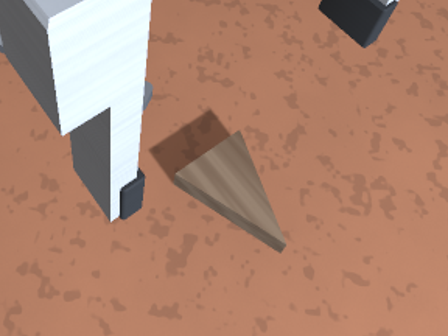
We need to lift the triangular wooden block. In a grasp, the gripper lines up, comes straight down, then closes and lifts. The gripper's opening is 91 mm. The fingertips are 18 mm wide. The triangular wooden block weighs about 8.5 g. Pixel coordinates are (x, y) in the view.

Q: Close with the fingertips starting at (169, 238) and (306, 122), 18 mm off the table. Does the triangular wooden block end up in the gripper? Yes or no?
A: No
